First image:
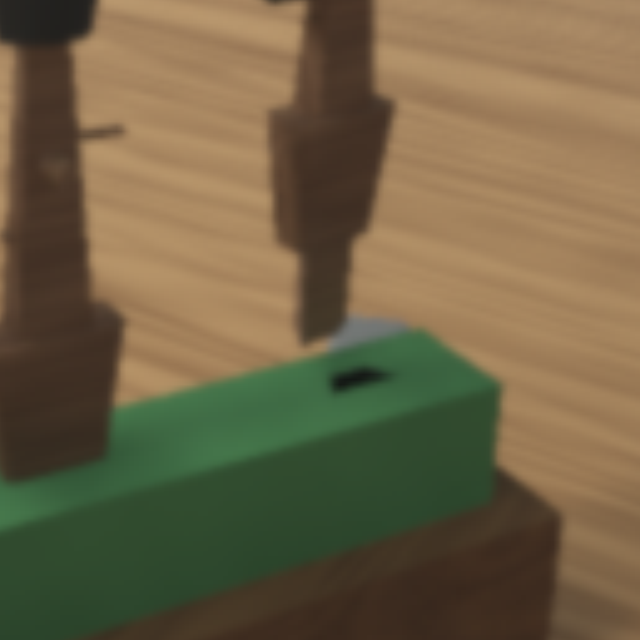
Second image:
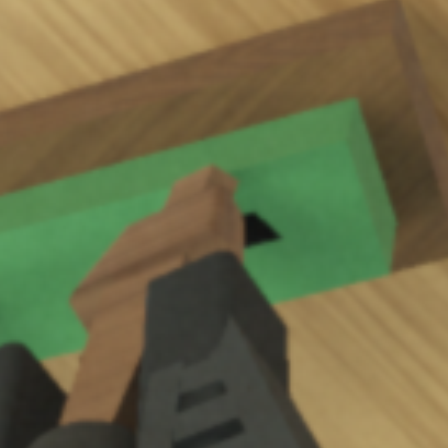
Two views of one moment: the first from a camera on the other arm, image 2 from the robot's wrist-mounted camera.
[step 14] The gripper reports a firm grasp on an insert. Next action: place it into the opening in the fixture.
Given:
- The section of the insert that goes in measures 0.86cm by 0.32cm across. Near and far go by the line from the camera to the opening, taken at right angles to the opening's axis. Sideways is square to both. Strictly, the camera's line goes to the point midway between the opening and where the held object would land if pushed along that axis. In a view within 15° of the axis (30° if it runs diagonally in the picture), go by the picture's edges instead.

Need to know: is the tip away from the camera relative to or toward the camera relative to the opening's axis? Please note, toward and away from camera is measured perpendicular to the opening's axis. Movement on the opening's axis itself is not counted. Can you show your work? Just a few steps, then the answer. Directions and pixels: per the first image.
The first image: tip at (314, 337), opening at (356, 377)
The second image: tip at (202, 179), opening at (237, 233)
Let g be the gap along the axis, d the offset away from the first image's camera, and s the offset to the right in the first image
s ≈ -5.9 mm
In the first image it looks 4.9 mm out along the axis: 0.88 g + 0.48 d + 0.01 s = 4.9
In the second image it looks -4.5 mm out along the axis: 0.39 g - 0.92 d - 0.05 s = -4.5
Solving: g = 2.3 mm, d = 6.2 mm
=> away
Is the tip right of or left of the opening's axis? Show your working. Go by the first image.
Tip at (314, 337), opening at (356, 377)
Gap along the axis ≈ 2.3 mm
Pushed straight in, it lands at (313, 352)
Its miss has a component of 44.5 px left
Scale that way ≈ 7.57 px/mm
Offset = 44.5 / 7.57 = 5.9 mm
=> left
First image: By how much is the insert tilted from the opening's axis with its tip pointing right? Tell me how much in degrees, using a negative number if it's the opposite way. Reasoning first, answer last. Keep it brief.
Tip at (314, 337)
30 mm back along its center line: (330, 127)
If it were straight, that would be at (325, 126)
The difference has a component of 5.7 px right
At about 7.9 px/mm, that's 5.7 / 7.9 = 0.7 mm
Its rear end leans asin(0.7 / 30) = 1° that way, so its tip points left
=> -1
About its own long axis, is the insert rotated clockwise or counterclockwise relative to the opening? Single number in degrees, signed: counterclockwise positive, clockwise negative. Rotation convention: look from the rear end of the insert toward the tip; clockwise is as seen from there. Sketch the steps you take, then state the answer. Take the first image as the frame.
Across its tip, its midline runs from (297, 343) to (331, 331)
Matched to the opening, that would run from (294, 342) to (333, 332)
So it's rolled about 10° counterclockwise
=> 10
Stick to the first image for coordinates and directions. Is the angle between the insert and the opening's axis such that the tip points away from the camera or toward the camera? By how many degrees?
0 degrees
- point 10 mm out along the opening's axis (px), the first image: (360, 309)
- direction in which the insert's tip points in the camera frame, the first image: [-0.05, 0.92, 0.38]
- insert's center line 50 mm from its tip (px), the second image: (123, 369)
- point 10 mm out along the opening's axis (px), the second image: (225, 264)
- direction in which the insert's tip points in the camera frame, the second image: [0.16, -0.30, 0.94]
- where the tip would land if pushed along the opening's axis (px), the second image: (205, 173)
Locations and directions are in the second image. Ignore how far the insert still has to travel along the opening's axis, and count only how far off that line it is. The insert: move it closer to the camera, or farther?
Farther
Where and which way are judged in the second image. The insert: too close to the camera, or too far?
Too close
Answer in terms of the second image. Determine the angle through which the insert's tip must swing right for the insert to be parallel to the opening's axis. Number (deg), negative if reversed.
1
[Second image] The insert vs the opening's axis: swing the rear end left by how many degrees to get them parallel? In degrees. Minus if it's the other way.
1
